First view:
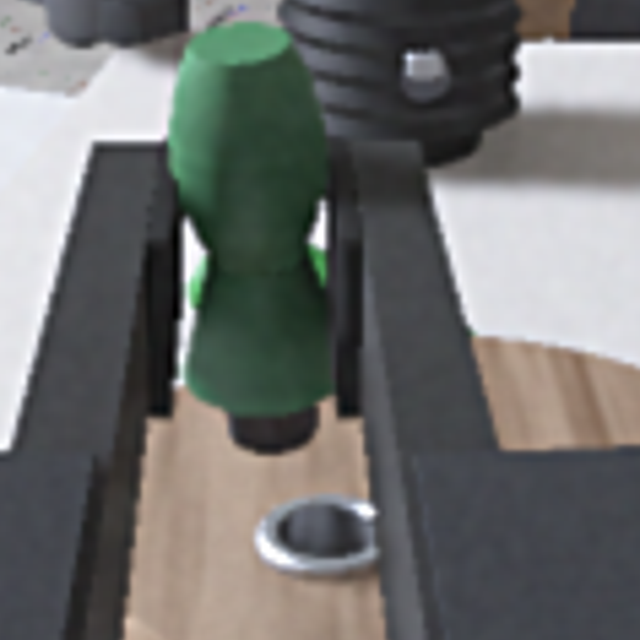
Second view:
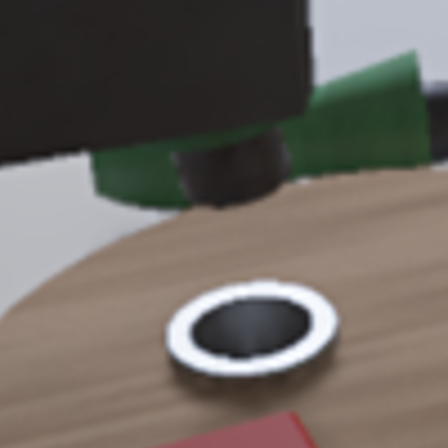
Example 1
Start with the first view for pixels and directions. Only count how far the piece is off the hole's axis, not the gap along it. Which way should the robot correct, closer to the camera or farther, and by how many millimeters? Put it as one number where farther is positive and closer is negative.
-1.5 mm
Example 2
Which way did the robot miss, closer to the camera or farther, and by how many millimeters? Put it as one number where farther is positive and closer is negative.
+1.5 mm
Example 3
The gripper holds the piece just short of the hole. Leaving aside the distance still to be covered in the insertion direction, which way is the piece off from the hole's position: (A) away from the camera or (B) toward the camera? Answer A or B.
A
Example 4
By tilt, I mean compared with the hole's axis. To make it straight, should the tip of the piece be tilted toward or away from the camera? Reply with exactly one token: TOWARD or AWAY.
TOWARD
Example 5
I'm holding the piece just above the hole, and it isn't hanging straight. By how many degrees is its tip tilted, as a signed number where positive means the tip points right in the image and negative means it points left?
3.4°
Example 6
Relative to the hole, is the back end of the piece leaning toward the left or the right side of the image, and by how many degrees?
Toward the left side, 3.4 degrees
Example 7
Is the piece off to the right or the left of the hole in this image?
The left
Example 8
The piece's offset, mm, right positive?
-5.5 mm
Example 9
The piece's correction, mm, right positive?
5.5 mm
